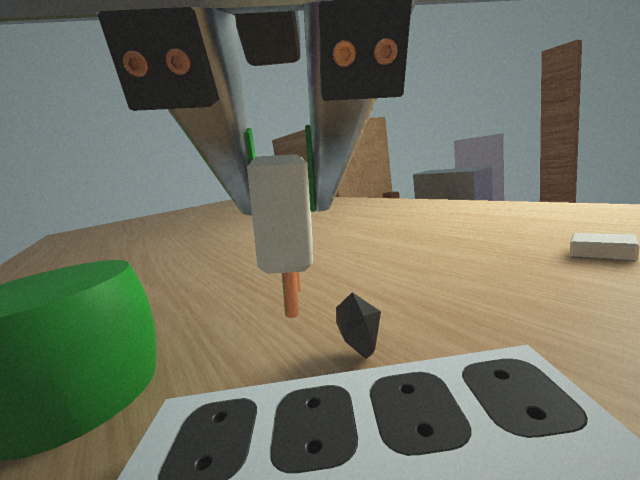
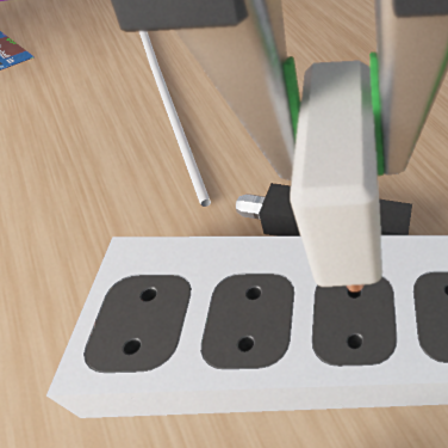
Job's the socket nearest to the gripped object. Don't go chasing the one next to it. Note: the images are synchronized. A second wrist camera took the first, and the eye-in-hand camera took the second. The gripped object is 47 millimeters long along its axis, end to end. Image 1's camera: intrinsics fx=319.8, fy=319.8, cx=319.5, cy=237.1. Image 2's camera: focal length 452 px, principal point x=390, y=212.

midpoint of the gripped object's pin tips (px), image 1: x=293, y=302
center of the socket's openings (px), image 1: x=313, y=422
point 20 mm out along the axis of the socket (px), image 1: x=304, y=373
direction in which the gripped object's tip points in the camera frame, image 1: [0.05, 0.97, 0.23]
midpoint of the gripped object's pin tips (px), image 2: x=355, y=254
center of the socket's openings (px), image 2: x=354, y=315
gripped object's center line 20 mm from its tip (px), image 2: x=348, y=206
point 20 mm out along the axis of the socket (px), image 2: x=355, y=285
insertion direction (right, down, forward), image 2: [-0.07, 0.64, 0.76]
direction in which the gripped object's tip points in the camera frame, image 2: [0.02, 0.63, 0.77]
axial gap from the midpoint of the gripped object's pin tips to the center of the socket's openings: 43.9 mm
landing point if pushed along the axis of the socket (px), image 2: x=354, y=327
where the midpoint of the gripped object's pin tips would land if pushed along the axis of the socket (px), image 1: x=314, y=412
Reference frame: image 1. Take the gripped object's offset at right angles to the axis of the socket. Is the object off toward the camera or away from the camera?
away from the camera
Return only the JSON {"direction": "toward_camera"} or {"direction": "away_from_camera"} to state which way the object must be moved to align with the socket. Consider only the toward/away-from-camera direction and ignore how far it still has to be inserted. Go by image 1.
{"direction": "toward_camera"}
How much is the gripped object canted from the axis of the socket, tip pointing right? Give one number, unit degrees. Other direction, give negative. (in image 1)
-5
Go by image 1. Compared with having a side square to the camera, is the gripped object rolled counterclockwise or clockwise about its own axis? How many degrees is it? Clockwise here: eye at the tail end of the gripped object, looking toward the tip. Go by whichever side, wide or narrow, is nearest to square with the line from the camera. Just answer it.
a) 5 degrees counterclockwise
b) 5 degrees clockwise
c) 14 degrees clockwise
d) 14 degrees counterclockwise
b
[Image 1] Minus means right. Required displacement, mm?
0.8 mm
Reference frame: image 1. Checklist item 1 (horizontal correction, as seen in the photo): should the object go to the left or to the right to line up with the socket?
Left
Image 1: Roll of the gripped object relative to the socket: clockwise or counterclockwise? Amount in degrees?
0 degrees
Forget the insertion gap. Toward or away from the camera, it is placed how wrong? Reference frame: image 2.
Too much toward the camera
